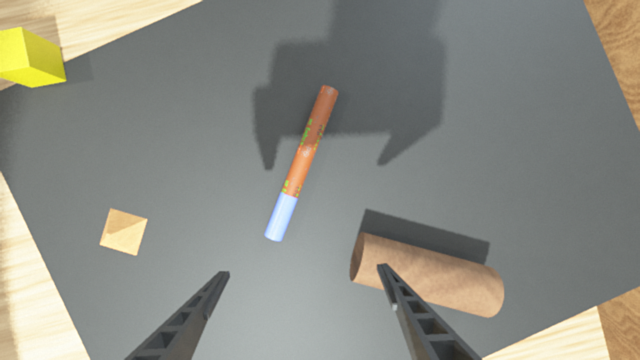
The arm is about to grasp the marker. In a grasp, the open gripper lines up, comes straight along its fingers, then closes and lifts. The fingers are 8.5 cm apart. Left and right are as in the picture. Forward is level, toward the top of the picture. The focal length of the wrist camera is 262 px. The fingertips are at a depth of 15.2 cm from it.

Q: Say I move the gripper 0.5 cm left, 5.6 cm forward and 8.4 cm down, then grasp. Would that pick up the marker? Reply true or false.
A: true

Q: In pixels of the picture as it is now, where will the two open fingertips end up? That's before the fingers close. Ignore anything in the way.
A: (255, 176) and (349, 172)

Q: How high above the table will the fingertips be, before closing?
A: 0.5 cm

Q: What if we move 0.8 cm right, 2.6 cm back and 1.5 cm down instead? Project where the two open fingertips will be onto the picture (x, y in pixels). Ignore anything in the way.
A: (250, 304) and (383, 297)

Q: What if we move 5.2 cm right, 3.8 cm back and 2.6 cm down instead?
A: (319, 315) and (443, 308)
